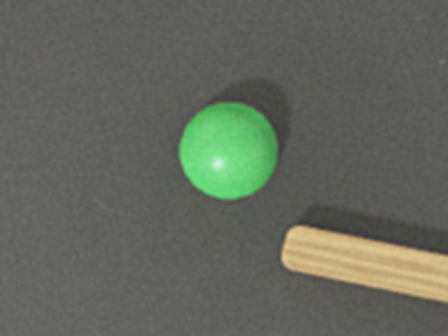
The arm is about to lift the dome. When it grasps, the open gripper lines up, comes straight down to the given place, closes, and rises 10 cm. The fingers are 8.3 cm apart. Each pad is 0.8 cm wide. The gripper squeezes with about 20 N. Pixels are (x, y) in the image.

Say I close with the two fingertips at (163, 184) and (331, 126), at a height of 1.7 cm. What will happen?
It slips out of the fingers as they lift.
